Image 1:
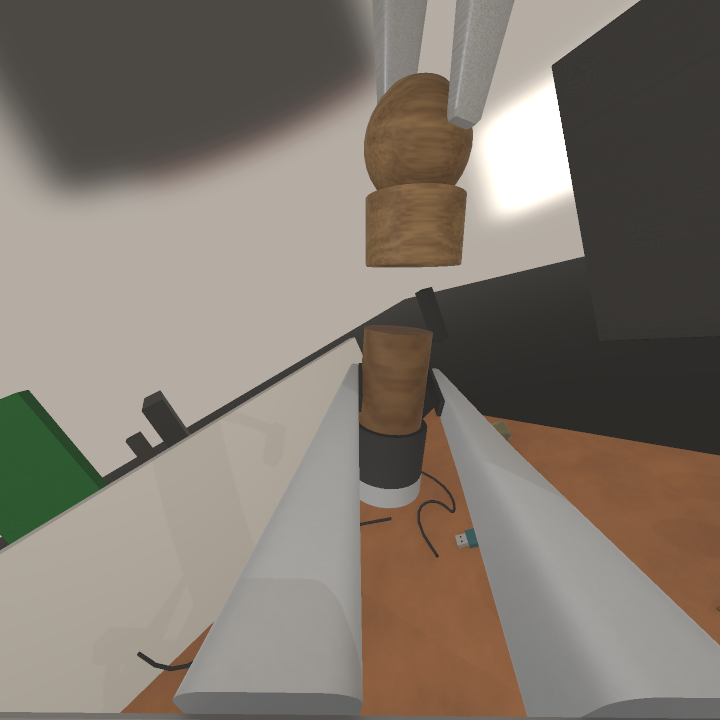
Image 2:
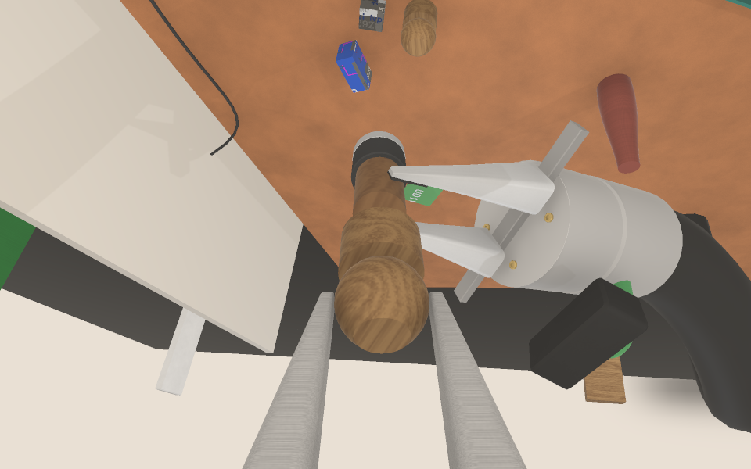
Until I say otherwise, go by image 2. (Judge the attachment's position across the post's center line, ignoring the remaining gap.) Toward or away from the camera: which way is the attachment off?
Toward the camera

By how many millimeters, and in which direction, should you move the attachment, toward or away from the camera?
3 mm away from the camera

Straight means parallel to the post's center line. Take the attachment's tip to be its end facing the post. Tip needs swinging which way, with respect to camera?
Away from the camera.

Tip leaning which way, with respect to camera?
Toward the camera.

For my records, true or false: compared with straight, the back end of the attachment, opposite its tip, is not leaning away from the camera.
False
